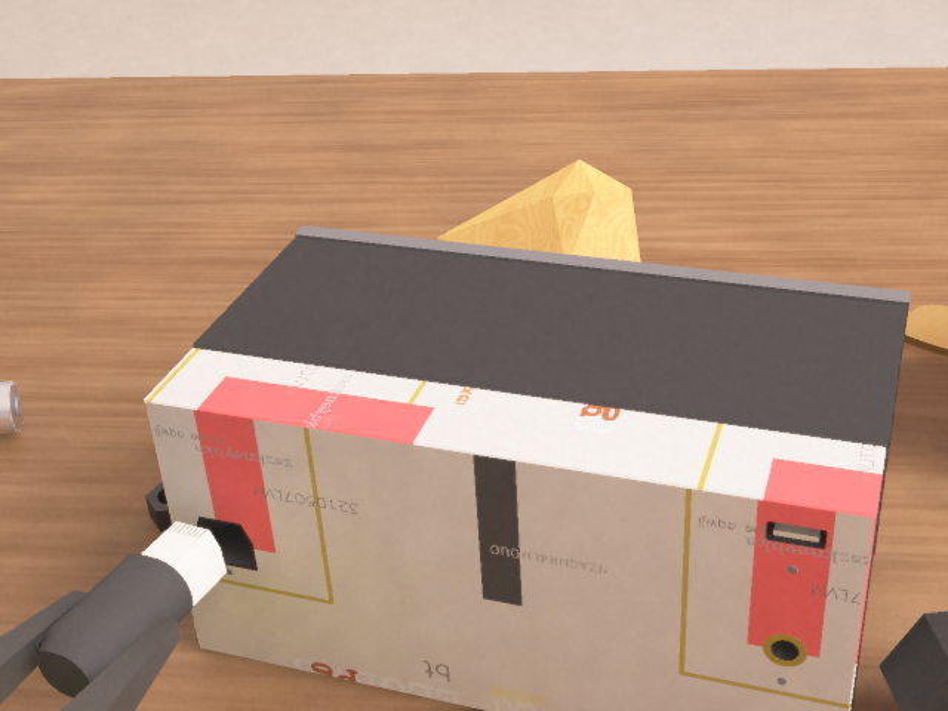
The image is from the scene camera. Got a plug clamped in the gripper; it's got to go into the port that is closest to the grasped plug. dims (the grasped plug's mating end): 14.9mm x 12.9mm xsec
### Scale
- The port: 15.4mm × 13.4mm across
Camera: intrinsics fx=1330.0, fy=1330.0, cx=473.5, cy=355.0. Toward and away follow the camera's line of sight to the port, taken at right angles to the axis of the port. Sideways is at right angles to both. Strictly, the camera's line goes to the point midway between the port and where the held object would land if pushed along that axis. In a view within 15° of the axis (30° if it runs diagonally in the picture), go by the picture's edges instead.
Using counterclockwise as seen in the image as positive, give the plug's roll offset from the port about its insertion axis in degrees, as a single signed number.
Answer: 4
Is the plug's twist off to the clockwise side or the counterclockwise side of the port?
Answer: counterclockwise
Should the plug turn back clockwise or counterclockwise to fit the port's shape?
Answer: clockwise
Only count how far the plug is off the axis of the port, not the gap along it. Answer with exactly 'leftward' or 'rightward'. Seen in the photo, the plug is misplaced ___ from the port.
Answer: leftward
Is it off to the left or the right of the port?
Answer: left
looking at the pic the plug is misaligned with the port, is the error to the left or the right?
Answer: to the left
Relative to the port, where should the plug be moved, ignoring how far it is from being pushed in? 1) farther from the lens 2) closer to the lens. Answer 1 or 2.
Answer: 1
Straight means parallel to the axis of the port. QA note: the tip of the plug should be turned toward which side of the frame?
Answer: Left
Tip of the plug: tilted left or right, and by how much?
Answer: Right by 7°
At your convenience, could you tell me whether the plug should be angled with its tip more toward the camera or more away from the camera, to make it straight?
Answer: Away
